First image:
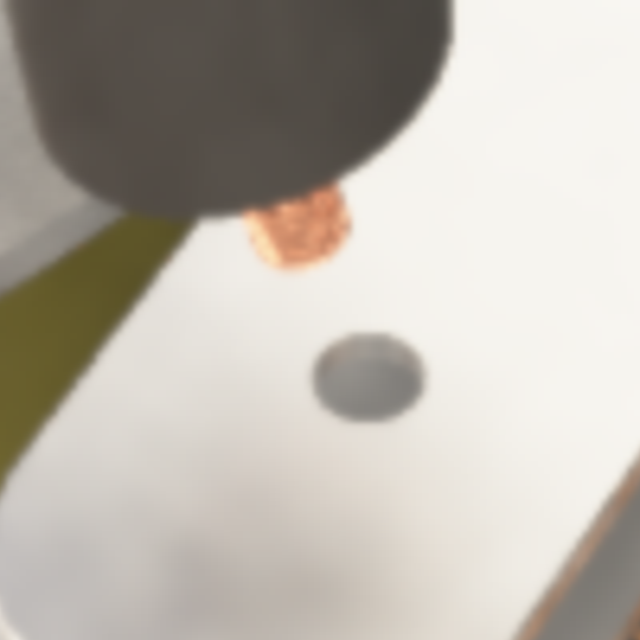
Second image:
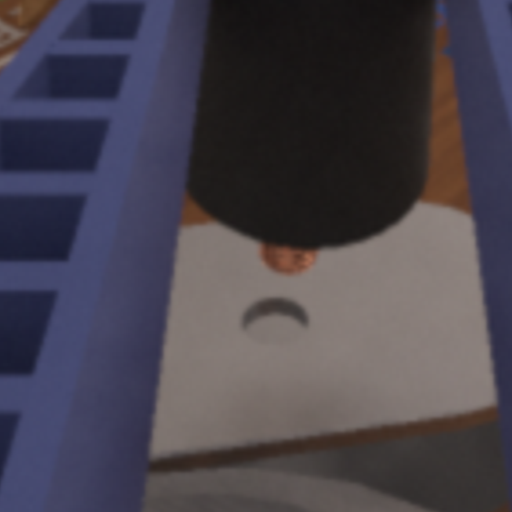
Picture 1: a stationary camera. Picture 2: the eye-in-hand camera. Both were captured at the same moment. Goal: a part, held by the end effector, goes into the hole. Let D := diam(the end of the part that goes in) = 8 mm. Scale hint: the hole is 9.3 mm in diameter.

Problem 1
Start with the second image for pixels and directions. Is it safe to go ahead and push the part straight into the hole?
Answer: Not yet. Tilt the part's upper end 5.5° to the left and 9.9° away from the viewer, pivoting on its tip. Move the part 1.9 mm to the left and 4.3 mm away from the viewer. Then push it straight in.
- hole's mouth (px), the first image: (368, 377)
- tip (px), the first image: (303, 235)
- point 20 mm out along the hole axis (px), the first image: (360, 201)
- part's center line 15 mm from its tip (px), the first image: (254, 93)
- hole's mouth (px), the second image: (274, 321)
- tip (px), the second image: (287, 252)
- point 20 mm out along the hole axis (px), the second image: (272, 201)
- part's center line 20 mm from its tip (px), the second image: (301, 141)
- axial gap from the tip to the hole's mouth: 15.1 mm
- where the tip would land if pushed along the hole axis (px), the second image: (289, 343)
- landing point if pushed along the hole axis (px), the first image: (311, 366)
